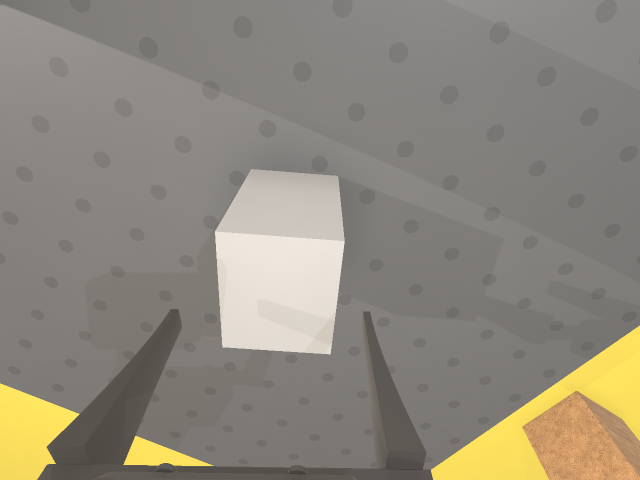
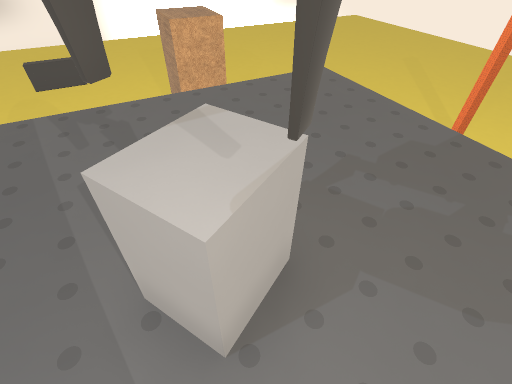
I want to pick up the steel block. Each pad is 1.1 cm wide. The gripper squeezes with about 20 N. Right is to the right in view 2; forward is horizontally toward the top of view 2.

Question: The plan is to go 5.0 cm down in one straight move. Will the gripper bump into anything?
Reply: No
